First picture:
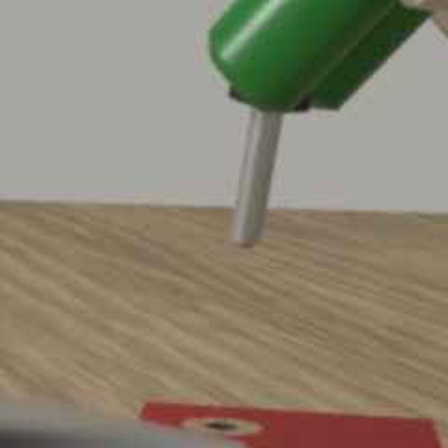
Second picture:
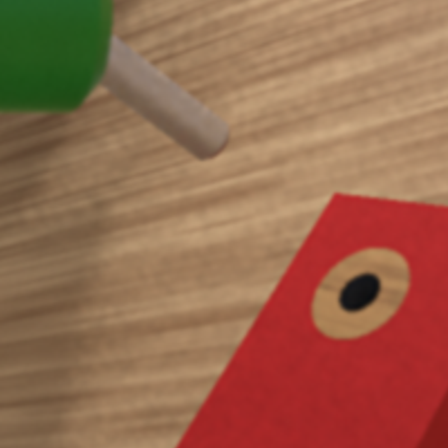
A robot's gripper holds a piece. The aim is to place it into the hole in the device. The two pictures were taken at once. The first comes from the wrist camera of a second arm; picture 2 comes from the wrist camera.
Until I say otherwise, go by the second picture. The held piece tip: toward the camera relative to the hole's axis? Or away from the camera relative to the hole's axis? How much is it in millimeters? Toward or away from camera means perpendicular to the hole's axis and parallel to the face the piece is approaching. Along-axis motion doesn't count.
toward, 2.0 mm
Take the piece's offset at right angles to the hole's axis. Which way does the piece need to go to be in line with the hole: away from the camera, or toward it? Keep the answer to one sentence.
It needs to go away from the camera.
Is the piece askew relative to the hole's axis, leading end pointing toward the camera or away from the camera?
toward
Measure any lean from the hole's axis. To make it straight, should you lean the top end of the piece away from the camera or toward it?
toward
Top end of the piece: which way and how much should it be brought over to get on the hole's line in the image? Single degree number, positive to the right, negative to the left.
10°
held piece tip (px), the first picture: [244, 244]
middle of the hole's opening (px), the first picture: [221, 426]
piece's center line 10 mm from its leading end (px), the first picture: [258, 166]
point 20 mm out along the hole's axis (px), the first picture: [230, 271]
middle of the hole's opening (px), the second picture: [359, 292]
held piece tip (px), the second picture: [217, 145]
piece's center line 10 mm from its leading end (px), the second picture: [131, 79]
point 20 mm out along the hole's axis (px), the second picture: [237, 154]
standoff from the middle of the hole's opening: 23.2 mm
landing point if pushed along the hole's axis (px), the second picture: [363, 309]
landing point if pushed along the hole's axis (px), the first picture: [234, 425]
